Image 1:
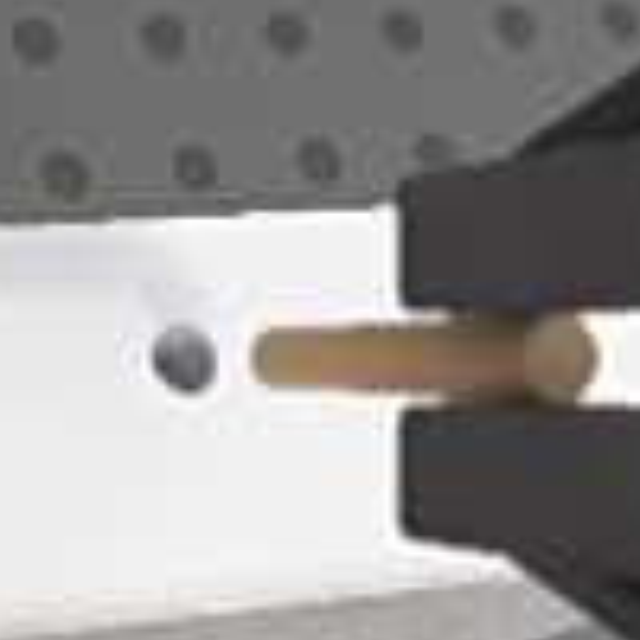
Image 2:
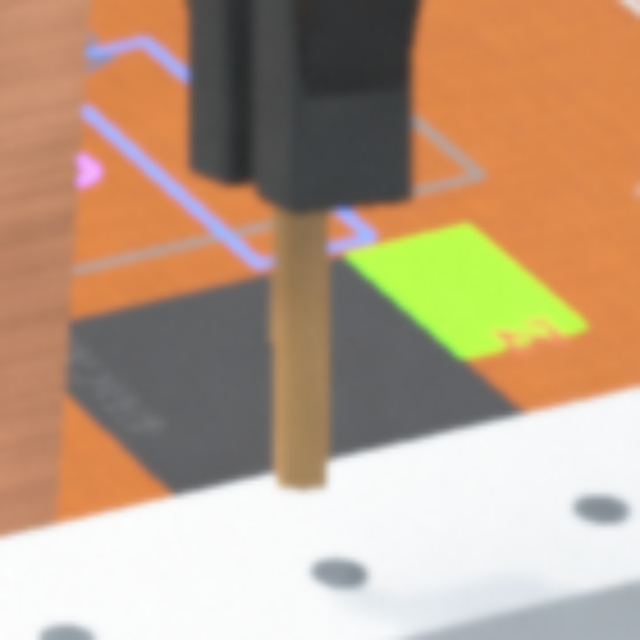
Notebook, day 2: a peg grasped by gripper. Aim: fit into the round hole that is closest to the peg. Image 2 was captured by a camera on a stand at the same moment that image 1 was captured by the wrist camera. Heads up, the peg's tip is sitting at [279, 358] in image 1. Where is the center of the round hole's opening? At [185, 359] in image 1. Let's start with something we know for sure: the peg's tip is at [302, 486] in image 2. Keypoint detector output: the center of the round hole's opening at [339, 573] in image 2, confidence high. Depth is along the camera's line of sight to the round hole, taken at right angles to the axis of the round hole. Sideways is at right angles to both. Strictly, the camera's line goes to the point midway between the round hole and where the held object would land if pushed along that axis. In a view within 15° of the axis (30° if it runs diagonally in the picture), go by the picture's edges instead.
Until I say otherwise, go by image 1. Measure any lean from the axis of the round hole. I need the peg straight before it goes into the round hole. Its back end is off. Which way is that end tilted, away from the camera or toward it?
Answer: Toward the camera.
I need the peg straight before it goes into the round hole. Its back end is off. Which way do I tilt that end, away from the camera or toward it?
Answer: Away from the camera.
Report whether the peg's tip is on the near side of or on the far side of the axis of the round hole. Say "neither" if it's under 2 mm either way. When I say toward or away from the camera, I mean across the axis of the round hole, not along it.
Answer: neither
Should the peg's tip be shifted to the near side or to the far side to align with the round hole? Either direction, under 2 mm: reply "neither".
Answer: neither
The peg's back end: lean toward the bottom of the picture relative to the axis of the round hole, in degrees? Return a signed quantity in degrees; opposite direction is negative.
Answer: 14
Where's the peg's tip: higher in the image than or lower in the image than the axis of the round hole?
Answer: lower
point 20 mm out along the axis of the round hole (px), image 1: [348, 247]
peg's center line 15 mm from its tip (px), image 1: [405, 358]
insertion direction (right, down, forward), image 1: [-0.31, 0.31, 0.90]
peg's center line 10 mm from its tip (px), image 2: [301, 354]
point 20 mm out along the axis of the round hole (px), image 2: [359, 342]
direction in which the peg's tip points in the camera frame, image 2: [0.02, 0.98, 0.20]
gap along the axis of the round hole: 7 mm
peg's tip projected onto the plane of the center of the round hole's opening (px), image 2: [295, 564]
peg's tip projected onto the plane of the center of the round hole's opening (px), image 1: [226, 392]
